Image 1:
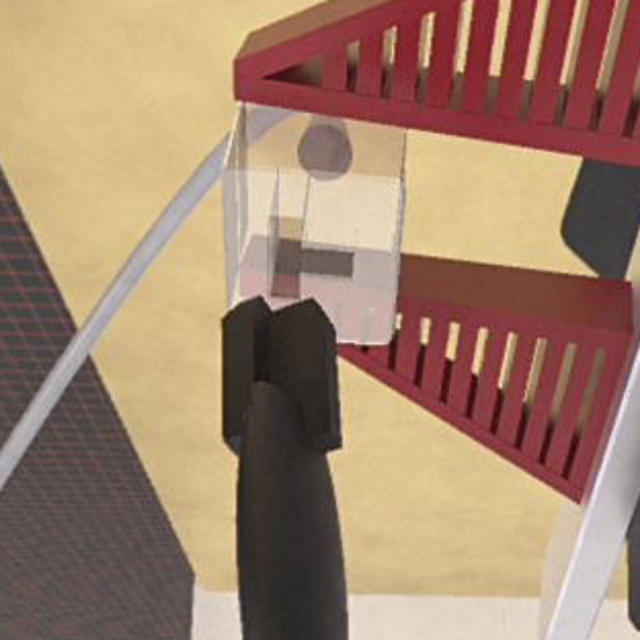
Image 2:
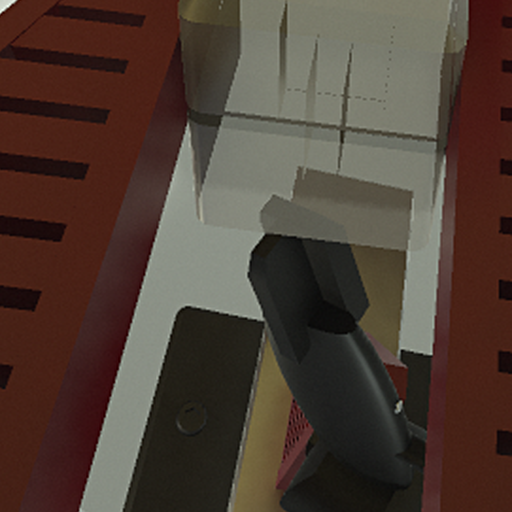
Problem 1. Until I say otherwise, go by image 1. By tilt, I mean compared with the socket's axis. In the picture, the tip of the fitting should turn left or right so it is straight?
right

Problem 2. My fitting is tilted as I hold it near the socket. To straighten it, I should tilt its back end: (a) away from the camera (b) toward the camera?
b

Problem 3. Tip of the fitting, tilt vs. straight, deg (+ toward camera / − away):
16°

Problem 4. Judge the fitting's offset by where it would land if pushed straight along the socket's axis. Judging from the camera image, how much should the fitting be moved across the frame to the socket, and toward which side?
1.7 mm toward the right

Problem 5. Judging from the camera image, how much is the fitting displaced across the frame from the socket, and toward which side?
1.7 mm toward the left

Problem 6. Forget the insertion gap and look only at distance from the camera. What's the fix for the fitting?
Move it away from the camera.

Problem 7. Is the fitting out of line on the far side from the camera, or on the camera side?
On the camera side, 4.1 mm.

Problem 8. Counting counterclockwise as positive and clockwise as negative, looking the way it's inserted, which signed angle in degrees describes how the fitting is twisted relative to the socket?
27°

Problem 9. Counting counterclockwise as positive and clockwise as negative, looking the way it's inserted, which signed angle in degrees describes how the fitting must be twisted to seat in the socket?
-27°
